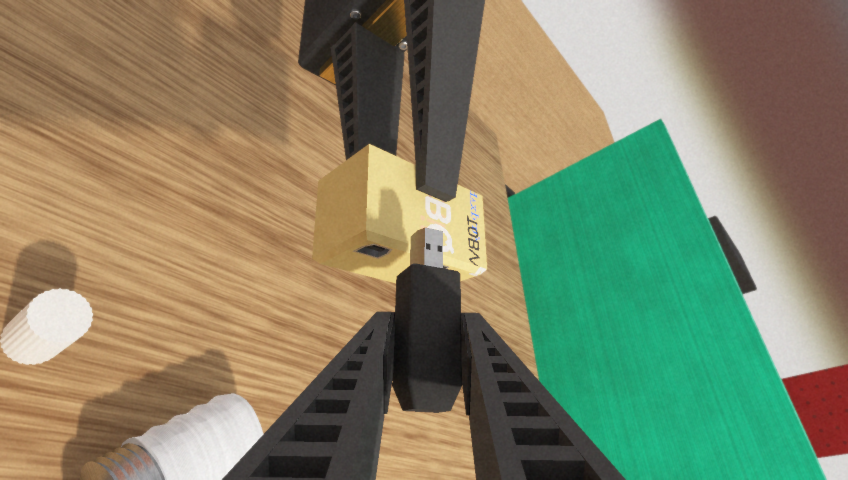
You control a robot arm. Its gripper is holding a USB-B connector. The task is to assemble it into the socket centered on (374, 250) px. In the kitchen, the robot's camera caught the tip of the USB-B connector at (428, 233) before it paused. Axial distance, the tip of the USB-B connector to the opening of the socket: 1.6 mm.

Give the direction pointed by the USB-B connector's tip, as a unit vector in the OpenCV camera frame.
[0.01, -0.92, 0.40]
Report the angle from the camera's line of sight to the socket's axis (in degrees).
68.2°
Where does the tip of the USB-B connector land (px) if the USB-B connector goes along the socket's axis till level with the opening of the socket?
(428, 228)
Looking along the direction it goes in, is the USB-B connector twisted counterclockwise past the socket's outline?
Yes.
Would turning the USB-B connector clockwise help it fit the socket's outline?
Yes.
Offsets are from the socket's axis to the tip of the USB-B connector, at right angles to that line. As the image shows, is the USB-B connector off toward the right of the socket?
Yes
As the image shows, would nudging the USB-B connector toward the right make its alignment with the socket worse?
Yes
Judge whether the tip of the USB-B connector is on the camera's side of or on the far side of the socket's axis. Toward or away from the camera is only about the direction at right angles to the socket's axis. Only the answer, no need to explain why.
camera's side
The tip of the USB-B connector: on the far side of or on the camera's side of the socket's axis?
camera's side
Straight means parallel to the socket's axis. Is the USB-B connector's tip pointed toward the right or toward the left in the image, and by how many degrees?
Toward the right, 1.5°
